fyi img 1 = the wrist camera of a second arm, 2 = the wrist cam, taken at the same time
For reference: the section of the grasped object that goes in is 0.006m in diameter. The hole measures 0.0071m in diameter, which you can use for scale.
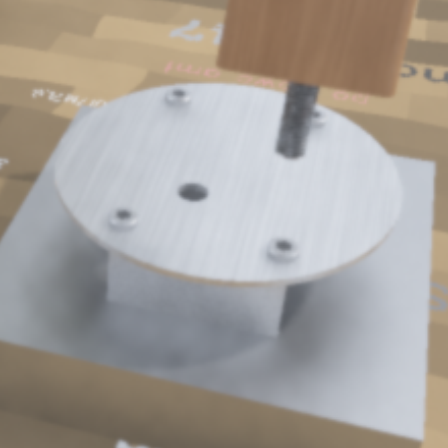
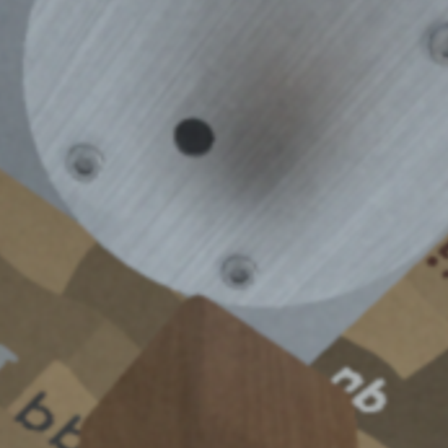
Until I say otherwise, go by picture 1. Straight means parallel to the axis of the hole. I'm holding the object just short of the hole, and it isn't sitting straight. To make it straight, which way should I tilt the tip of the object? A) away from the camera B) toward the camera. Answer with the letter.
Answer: A
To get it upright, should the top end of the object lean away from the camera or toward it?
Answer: toward
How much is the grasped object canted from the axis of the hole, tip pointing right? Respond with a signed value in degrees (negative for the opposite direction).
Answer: -2.3
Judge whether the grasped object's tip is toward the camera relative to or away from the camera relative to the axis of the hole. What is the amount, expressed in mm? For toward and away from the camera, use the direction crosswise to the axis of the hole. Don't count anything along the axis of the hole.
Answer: toward, 18.3 mm
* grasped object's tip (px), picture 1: (289, 153)
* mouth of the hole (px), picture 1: (193, 192)
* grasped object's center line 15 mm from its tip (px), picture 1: (304, 80)
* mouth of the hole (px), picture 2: (193, 137)
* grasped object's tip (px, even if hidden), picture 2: (215, 344)
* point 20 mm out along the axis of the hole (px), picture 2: (179, 189)
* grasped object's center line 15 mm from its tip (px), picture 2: (215, 395)
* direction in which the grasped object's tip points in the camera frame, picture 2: [0.00, -0.52, 0.85]
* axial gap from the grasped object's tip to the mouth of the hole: 25.0 mm
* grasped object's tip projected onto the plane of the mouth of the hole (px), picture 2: (227, 267)
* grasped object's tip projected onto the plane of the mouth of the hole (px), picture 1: (272, 254)
